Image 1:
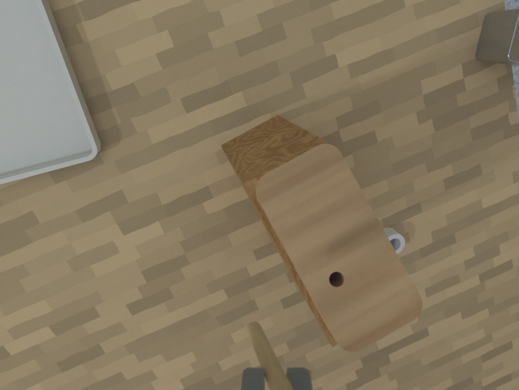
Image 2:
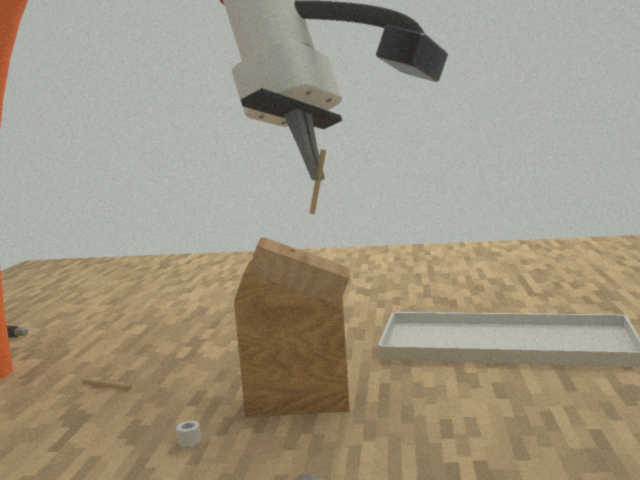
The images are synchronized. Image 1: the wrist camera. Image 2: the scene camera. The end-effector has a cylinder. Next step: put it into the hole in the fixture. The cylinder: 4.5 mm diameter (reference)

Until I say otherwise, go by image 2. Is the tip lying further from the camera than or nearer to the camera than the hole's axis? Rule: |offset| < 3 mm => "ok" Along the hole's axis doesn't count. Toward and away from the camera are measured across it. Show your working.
Image 2: tip at (312, 213), hole at (292, 250)
Image 1: tip at (253, 328), hole at (336, 279)
Let g be the gap along the axis, d the offset away from image 2's camera, and s the offset to the right in image 2
s ≈ 4.3 mm
In image 2 it looks 32.8 mm out along the axis: 0.98 g + 0.22 d = 32.8
In image 1 it looks 26.5 mm across the axis (down is positive): 0.91 d - 0.42 s = 26.5
Solving: g = 26.5 mm, d = 31.1 mm
Answer: further
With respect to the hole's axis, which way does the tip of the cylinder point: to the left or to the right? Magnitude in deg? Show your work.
Tip at (312, 213)
50 mm back along its center line: (323, 151)
If it were straight, that would be at (333, 153)
The difference has a component of 10.7 px to the left
At about 1.3 px/mm, that's 10.7 / 1.3 = 8.2 mm
Its rear end leans asin(8.2 / 50) = 9° that way, so its tip points to the right
Answer: 9 deg right
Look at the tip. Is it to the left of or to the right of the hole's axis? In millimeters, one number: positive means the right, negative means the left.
4.3
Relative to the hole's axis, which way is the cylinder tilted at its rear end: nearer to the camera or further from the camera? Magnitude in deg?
6 deg nearer
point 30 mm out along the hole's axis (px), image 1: (357, 295)
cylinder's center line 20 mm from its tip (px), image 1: (267, 358)
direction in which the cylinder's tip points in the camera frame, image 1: [-0.18, -0.05, 0.98]
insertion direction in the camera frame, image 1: [-0.01, 0.05, 1.00]
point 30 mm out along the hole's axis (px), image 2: (306, 213)
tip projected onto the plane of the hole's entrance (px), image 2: (300, 244)
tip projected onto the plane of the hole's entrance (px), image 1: (254, 308)
